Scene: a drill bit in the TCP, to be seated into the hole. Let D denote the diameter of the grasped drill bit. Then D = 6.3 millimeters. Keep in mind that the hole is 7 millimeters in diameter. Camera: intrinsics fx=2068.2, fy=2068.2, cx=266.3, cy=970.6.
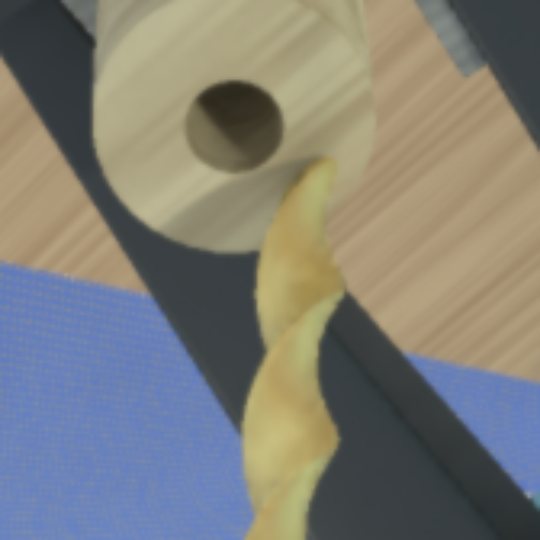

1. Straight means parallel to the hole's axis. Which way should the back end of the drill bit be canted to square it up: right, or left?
It should be canted right.
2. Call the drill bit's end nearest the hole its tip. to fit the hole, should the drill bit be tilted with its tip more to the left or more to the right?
left
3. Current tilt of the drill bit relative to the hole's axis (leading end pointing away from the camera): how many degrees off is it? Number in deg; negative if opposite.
-3
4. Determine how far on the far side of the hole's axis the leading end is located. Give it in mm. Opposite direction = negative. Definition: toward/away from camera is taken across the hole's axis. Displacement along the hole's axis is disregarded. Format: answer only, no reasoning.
+5
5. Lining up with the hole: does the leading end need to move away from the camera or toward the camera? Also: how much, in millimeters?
toward, 5 mm
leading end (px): (308, 189)
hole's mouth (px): (234, 127)
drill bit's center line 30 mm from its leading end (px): (287, 474)
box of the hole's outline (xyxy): [184, 80, 283, 173]
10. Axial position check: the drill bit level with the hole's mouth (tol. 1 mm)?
yes
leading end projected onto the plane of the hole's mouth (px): (308, 186)
